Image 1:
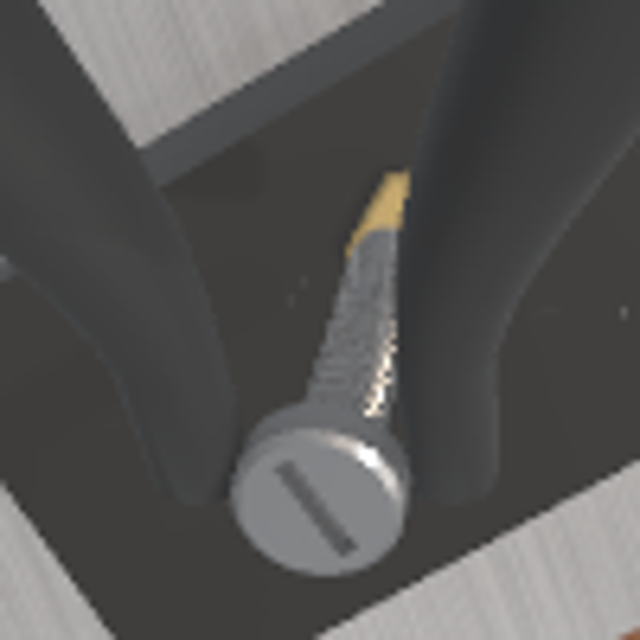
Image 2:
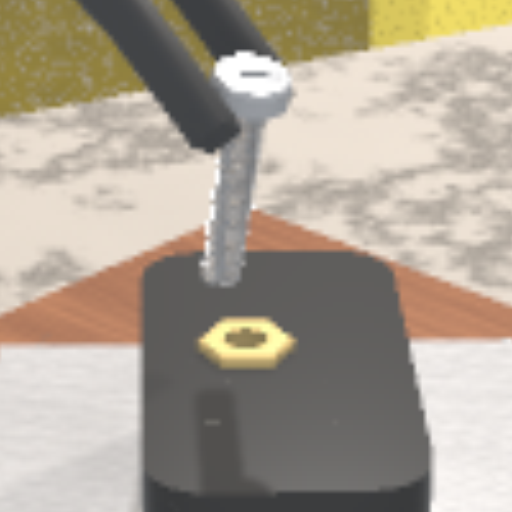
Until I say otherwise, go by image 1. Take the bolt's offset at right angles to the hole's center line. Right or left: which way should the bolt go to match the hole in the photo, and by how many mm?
Right, 2.8 mm

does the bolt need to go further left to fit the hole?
no

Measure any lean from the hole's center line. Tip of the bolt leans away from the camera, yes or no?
No

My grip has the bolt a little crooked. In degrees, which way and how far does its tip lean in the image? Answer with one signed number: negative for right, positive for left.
-4°

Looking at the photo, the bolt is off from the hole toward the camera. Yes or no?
Yes
